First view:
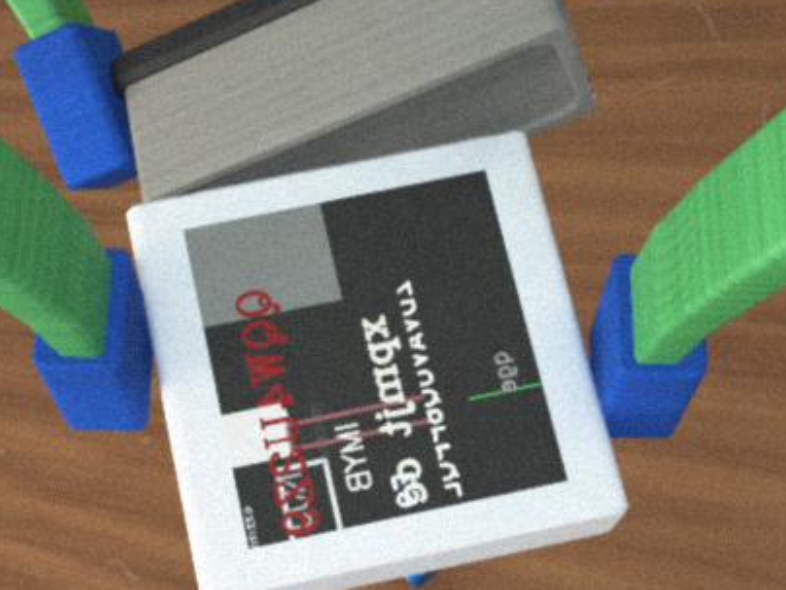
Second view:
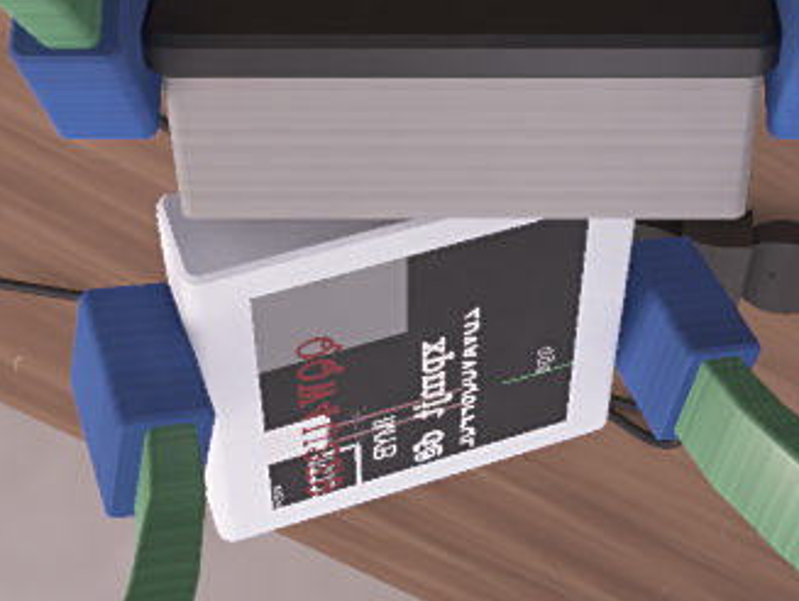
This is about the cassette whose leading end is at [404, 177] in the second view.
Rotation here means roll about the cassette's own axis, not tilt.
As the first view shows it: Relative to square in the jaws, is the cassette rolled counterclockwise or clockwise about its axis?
Clockwise
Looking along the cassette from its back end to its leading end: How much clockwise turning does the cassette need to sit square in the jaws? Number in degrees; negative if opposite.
-2
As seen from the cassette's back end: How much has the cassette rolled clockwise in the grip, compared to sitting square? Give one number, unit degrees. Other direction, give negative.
+2
